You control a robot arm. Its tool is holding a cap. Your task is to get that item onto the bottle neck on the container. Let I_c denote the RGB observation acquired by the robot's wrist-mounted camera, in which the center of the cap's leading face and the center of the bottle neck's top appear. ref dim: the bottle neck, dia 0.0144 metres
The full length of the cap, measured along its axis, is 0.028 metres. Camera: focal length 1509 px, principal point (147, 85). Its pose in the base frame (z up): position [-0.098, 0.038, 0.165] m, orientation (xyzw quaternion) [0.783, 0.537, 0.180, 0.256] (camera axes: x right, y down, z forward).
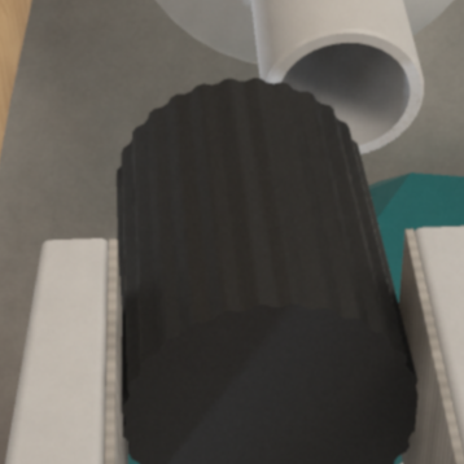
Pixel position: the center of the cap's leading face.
(239, 181)
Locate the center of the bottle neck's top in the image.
(343, 96)
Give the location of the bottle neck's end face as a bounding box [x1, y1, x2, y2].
[263, 30, 423, 159]
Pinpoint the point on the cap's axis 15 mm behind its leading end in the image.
(254, 297)
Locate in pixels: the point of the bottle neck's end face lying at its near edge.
(336, 31)
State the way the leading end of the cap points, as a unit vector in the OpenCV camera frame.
[-0.03, -0.55, 0.84]
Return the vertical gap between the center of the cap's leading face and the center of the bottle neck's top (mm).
9
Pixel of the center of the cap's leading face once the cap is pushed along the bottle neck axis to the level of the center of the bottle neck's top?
(233, 119)
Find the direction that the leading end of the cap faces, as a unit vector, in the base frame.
[0.05, -0.04, -1.00]
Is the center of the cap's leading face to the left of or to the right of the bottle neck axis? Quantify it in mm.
10 mm left
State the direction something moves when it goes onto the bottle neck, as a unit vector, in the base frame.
[0.00, 0.00, -1.00]
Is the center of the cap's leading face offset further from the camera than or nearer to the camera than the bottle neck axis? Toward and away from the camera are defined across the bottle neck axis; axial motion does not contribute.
further
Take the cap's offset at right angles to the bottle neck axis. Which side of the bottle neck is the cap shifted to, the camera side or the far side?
The far side, 1 mm.
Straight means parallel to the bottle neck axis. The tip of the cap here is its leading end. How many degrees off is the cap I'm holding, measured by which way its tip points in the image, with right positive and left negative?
-1.8°
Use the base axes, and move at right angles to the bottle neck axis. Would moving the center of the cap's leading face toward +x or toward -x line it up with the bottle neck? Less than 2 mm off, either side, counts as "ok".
ok
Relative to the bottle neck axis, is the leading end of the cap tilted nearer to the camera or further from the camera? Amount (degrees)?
3.1 deg further
